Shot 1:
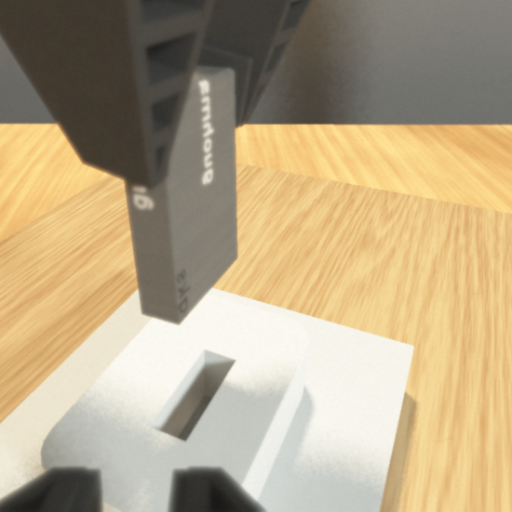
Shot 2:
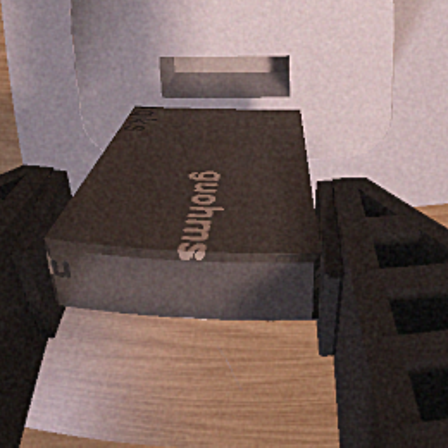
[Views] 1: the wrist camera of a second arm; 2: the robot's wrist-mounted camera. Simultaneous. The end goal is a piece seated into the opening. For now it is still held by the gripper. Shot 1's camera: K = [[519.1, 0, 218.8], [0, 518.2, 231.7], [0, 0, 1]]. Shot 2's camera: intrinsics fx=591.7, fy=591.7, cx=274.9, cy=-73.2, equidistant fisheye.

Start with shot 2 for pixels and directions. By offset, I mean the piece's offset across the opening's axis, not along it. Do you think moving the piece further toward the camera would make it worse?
Yes
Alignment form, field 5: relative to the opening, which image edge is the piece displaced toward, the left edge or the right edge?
Right edge
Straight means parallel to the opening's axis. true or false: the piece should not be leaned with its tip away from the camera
true
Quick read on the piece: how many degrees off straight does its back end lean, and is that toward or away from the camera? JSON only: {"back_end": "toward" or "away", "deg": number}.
{"back_end": "toward", "deg": 3}
